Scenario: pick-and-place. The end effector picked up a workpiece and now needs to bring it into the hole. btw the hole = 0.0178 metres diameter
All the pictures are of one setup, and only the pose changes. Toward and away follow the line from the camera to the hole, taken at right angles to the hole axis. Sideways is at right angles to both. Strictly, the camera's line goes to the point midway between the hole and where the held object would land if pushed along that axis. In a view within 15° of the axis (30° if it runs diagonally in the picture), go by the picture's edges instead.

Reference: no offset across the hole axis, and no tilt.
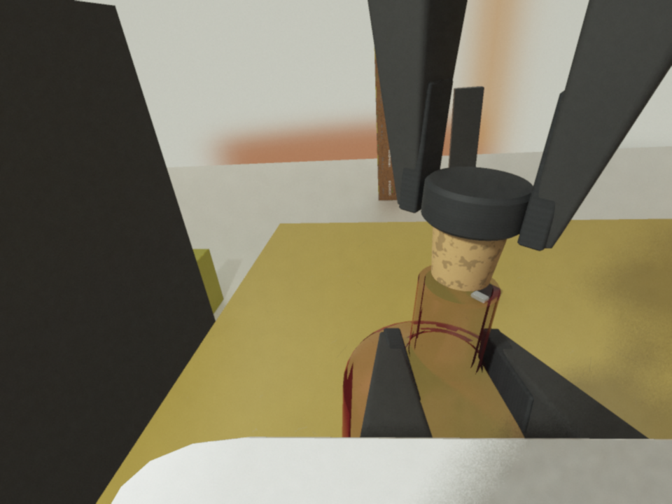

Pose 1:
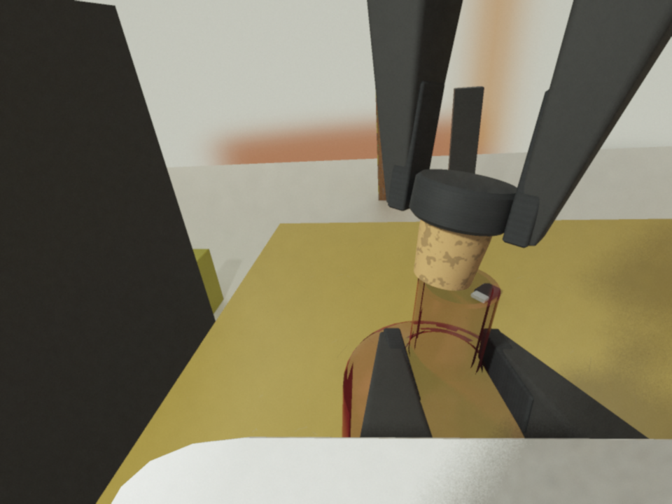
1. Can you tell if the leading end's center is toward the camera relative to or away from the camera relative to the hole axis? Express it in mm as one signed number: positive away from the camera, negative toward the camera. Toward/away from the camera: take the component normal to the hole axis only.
-2
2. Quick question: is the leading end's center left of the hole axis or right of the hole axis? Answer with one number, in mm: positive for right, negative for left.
-4
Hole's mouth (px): (458, 283)
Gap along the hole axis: 3 mm

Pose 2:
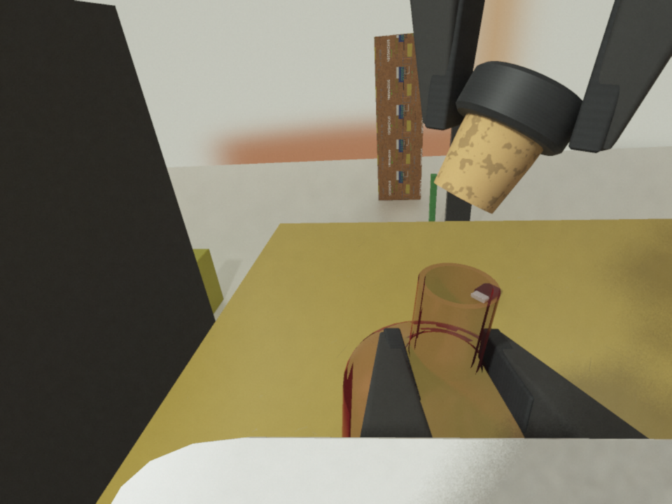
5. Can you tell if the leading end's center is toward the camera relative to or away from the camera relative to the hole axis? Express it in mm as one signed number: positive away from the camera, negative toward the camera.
-2
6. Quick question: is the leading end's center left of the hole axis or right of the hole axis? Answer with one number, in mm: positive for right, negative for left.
-3
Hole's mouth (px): (458, 283)
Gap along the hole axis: 25 mm

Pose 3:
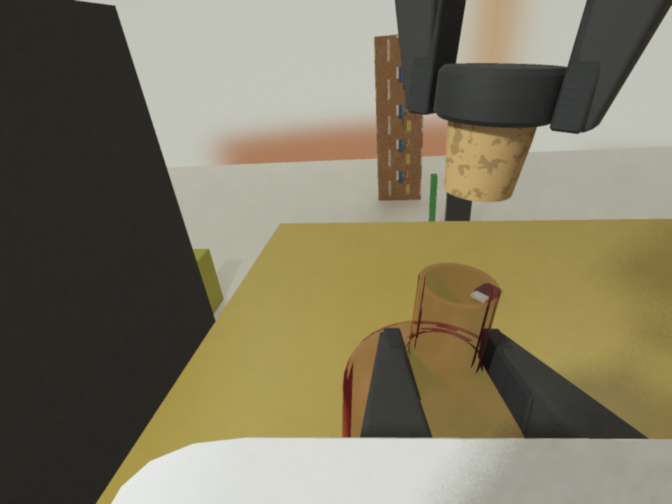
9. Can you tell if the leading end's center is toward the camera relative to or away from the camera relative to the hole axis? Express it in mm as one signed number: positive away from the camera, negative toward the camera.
0
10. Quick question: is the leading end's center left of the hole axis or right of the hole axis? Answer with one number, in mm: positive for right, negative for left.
0
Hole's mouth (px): (458, 283)
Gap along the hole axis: 26 mm

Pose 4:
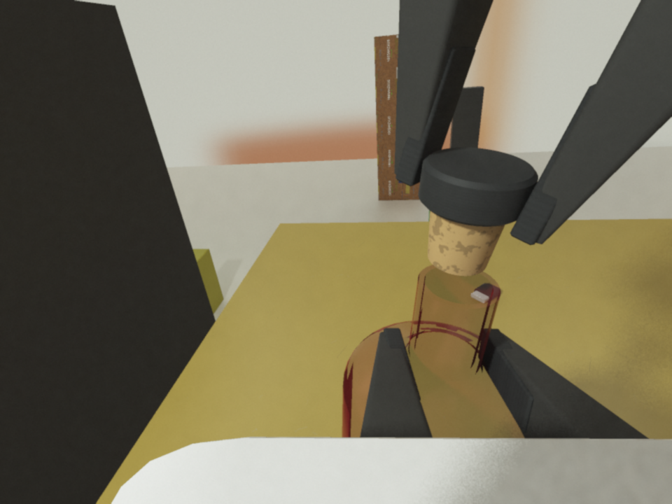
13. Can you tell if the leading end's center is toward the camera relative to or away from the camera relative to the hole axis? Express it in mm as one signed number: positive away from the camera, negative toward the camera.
+1
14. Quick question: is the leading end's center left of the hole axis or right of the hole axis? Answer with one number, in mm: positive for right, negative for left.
-2
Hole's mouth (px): (458, 283)
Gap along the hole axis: 7 mm

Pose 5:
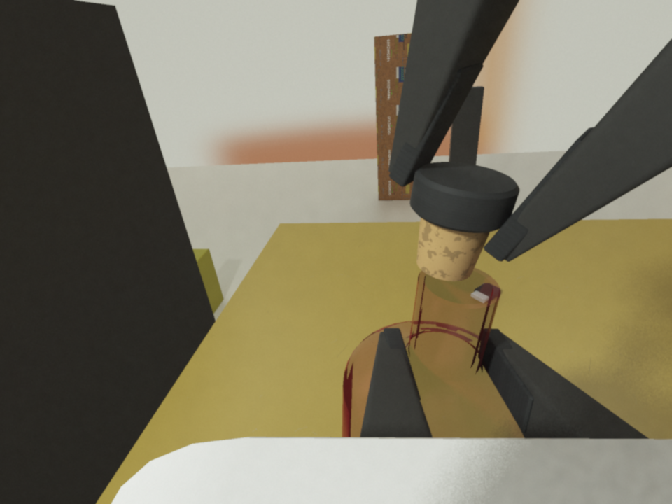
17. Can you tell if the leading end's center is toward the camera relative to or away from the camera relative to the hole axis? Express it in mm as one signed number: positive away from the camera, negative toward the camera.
+3
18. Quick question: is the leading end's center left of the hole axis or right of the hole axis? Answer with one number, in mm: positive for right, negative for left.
-5
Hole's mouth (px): (458, 283)
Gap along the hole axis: 3 mm

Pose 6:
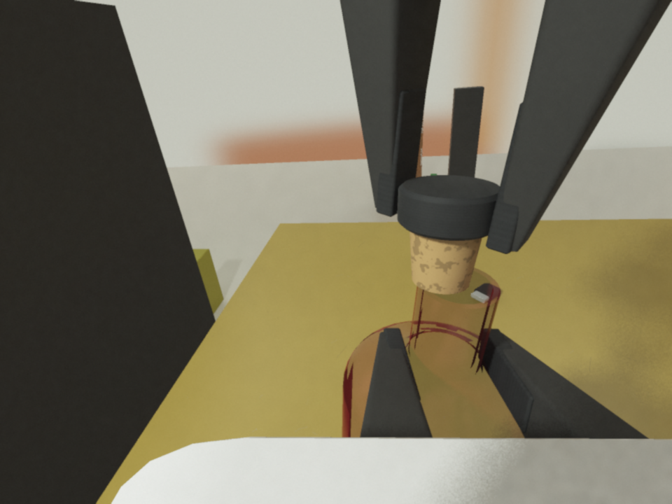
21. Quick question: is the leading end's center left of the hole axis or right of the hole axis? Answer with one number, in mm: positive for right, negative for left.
-5
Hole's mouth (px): (458, 283)
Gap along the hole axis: 1 mm

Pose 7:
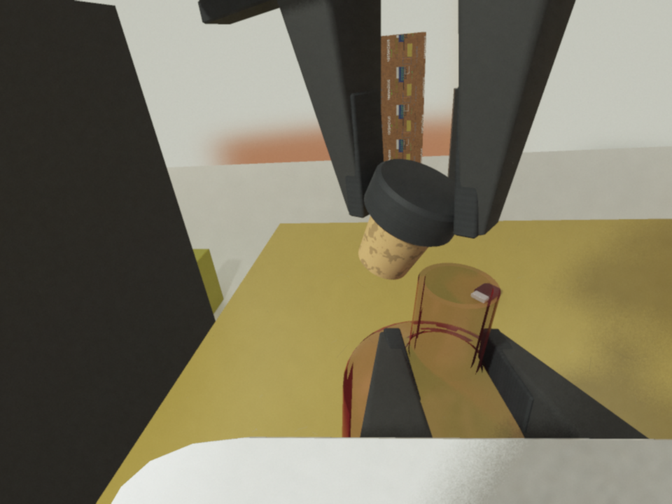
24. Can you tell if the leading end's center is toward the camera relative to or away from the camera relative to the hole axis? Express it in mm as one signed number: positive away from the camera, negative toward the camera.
+2
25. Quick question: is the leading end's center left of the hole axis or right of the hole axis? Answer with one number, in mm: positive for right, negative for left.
-21
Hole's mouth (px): (458, 283)
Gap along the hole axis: 3 mm
